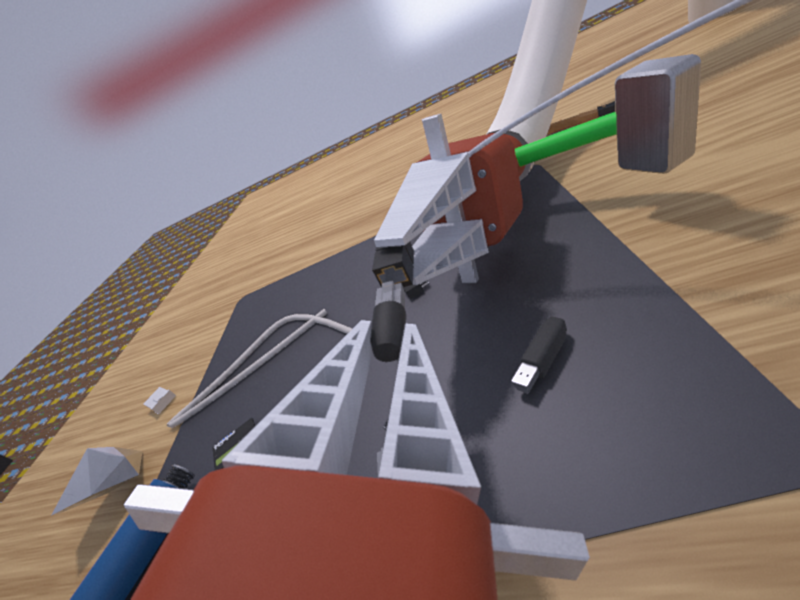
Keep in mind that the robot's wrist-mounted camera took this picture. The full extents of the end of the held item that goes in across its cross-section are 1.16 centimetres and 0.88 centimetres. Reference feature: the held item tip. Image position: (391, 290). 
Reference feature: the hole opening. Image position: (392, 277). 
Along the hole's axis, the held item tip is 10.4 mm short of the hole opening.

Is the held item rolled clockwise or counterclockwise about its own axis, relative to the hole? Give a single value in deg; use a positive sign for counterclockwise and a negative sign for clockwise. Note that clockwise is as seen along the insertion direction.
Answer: -5
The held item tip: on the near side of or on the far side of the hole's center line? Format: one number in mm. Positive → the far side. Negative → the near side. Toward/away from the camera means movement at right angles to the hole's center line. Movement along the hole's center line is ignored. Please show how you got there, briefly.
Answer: Tip at (391, 290), hole at (392, 277)
Gap along the axis ≈ 10.4 mm
Pushed straight in, it lands at (392, 277)
Its miss has a component of 0.0 px to the far side
Scale that way ≈ 1.65 px/mm
Offset = 0.0 / 1.65 = 0.0 mm
Final answer: 0.0
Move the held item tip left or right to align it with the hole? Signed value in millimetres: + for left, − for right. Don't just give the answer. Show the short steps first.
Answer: Tip at (391, 290), hole at (392, 277)
Gap along the axis ≈ 10.4 mm
Pushed straight in, it lands at (392, 277)
Its miss has a component of 0.1 px left
Scale that way ≈ 2.06 px/mm
Offset = 0.1 / 2.06 = 0.0 mm
Final answer: 0.0
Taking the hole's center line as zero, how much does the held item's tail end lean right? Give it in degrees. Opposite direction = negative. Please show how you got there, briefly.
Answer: Tip at (391, 290)
30 mm back along its center line: (388, 336)
If it were straight, that would be at (386, 336)
The difference has a component of 1.9 px right
At about 2.47 px/mm, that's 1.9 / 2.47 = 0.8 mm
Its tail end leans asin(0.8 / 30) = 2° that way, so its tip points left
Final answer: 2
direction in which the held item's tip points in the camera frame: [0.02, -0.63, 0.77]
